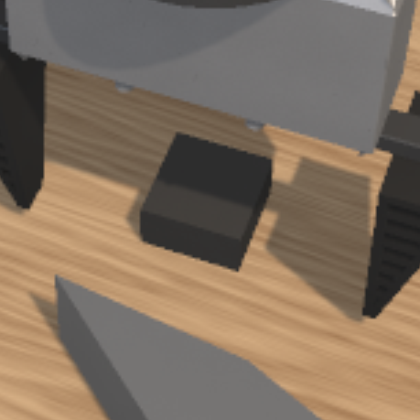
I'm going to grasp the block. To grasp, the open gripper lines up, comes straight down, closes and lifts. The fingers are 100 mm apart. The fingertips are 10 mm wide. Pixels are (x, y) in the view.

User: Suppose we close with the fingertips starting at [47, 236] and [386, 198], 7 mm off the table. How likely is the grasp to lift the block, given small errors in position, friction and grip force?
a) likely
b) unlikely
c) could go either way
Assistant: a
